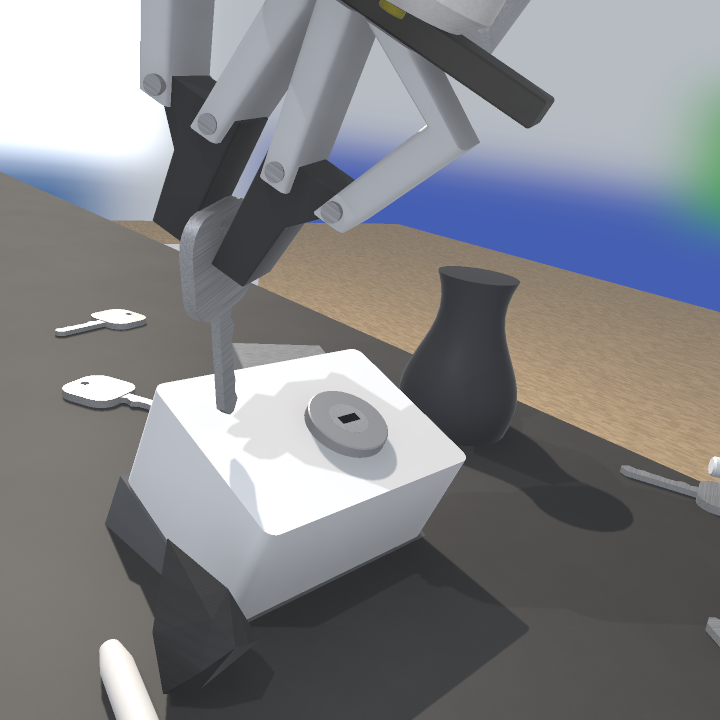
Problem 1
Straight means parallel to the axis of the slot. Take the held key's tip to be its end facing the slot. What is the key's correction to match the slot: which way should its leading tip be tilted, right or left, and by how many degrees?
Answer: Left, 18.4 degrees
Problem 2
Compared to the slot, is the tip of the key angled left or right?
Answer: Right.
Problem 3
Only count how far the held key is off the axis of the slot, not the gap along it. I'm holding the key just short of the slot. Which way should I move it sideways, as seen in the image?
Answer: Right.
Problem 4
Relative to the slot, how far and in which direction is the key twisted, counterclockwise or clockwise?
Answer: It's twisted 25.3° counterclockwise.
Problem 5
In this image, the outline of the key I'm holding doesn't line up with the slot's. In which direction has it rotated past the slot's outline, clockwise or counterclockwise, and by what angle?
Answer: Counterclockwise, 25.3°.
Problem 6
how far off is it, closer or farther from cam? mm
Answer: closer, 23.2 mm
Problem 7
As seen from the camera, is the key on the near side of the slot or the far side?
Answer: near
